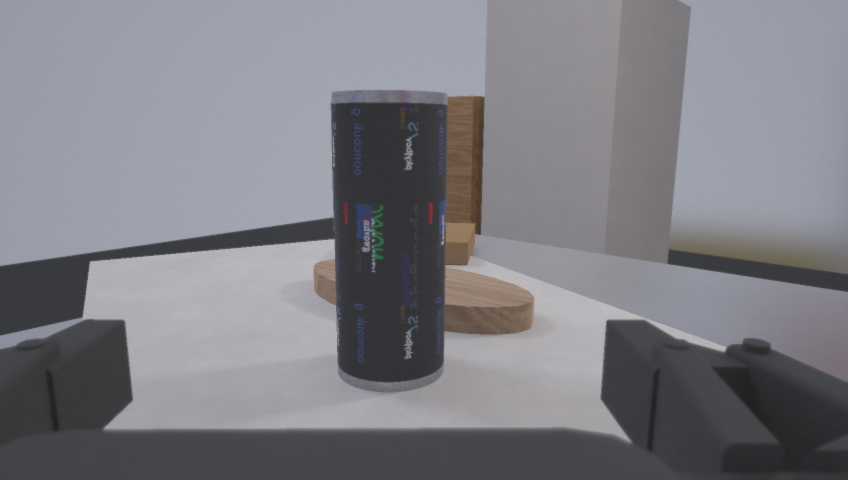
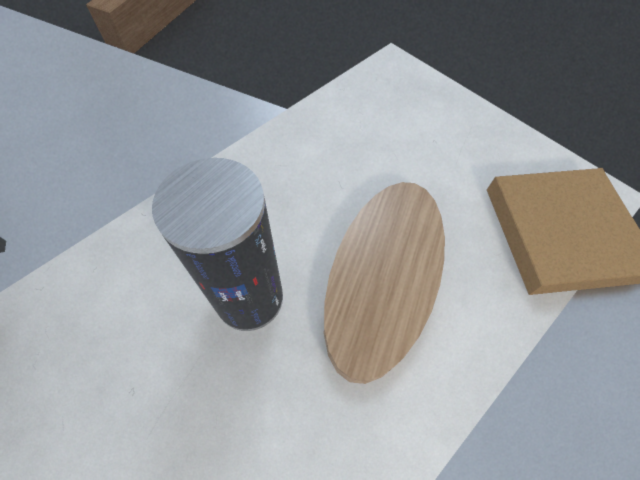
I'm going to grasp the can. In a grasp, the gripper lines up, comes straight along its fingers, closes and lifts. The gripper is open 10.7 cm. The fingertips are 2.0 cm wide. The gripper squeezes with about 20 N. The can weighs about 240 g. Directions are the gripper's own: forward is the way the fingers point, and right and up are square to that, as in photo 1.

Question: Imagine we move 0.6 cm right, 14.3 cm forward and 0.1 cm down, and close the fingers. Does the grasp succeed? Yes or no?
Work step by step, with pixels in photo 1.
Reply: Open fingertips: (290, 241) and (515, 242)
Their height above the table: 6.6 cm
Way in: clear.
The fingers overlap it by 2.3 cm from their tips.
Width at the pads: 5.1 cm
Once gripped, the pads press on it about 10° from head-on.
Weight: about 240 g
Center of mass: (390, 237)
The pads can hold that.
Answer: Yes

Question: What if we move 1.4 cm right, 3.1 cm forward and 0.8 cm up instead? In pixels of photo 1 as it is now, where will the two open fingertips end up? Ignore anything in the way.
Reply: (234, 290) and (620, 290)

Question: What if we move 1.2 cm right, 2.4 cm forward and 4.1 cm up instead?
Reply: (208, 168) and (630, 170)

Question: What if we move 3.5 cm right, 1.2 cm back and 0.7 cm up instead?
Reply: (269, 353) and (794, 352)
